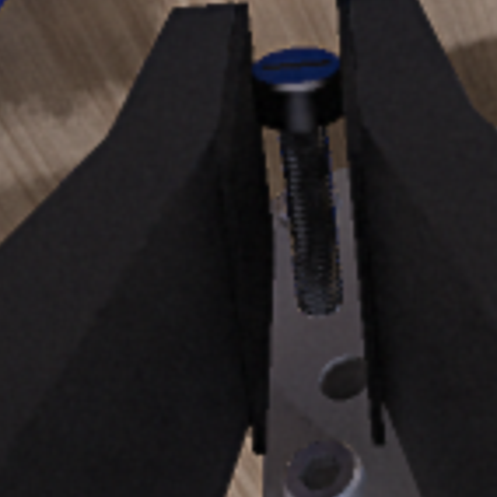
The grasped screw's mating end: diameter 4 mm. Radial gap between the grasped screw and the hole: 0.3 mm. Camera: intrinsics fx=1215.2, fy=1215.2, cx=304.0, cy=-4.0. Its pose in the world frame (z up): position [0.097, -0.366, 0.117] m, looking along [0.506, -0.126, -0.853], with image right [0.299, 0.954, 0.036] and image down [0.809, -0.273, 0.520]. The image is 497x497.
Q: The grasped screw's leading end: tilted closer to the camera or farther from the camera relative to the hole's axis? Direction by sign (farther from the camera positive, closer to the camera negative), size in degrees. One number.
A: -7
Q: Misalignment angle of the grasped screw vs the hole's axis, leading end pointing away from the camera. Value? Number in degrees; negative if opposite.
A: -7
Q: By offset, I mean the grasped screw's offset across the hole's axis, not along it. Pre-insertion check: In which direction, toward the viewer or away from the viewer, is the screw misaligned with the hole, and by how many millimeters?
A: Away from the viewer, 1.6 mm
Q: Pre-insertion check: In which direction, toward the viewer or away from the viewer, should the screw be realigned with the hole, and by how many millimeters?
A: Toward the viewer, 1.6 mm
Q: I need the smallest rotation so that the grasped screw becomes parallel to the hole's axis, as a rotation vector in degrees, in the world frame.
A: [0, 11, 12]
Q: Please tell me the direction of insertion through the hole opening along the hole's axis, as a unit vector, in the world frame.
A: [1.00, 0.00, 0.00]
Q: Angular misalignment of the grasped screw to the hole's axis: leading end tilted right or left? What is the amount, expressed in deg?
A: 15 degrees left
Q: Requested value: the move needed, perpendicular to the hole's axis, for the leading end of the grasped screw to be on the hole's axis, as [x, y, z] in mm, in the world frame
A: [0.0, -0.1, 1.7]
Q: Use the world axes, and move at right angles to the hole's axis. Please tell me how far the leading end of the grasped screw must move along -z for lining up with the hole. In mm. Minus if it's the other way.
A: -1.7
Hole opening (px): (344,377)
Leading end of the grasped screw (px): (320,304)
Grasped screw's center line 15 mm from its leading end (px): (304,144)
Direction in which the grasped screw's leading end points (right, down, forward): [0.09, 0.93, 0.36]
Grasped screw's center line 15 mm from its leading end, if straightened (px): (263,171)
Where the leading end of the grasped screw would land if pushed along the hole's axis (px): (345,361)
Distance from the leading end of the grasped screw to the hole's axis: 1.7 mm
